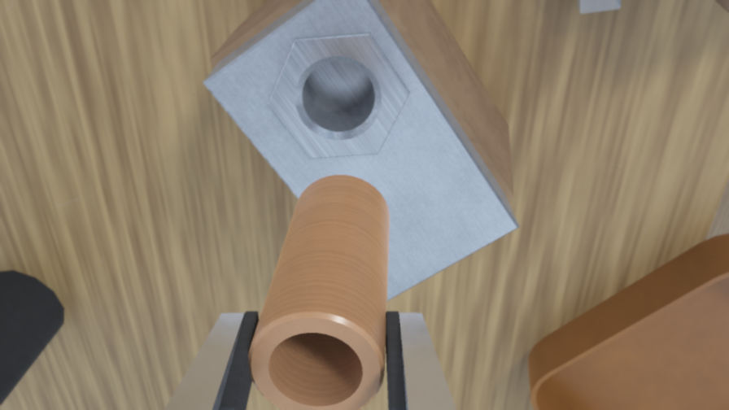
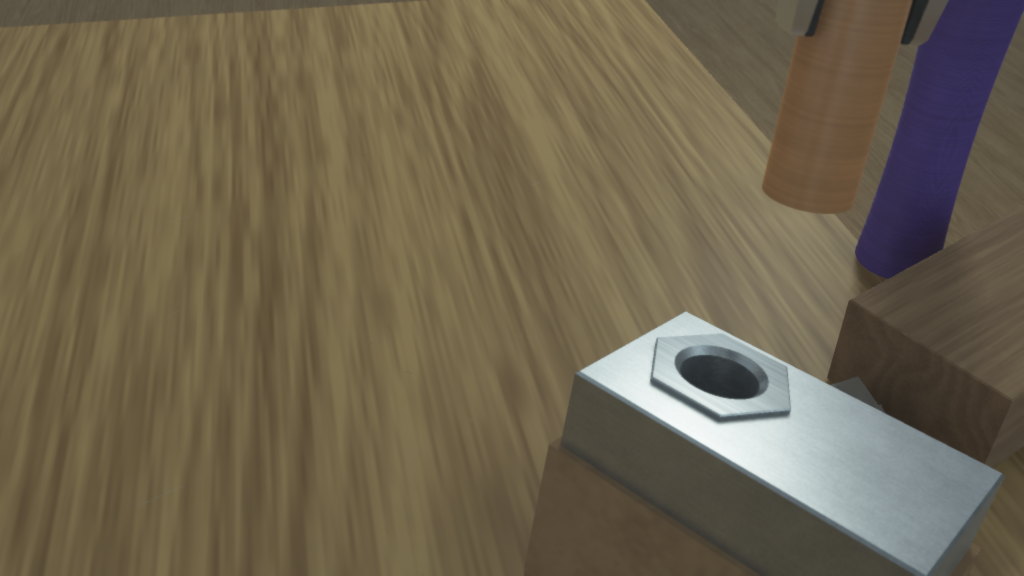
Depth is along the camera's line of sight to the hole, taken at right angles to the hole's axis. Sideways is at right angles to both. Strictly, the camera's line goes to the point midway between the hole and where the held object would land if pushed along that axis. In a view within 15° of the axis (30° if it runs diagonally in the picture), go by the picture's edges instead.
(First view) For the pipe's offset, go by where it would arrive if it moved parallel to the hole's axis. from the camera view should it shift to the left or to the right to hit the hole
to the left
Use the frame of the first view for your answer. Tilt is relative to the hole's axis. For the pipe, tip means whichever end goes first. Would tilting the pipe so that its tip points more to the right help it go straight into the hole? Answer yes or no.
no
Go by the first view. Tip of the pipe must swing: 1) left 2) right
1
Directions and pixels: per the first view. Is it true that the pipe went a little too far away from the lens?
Yes
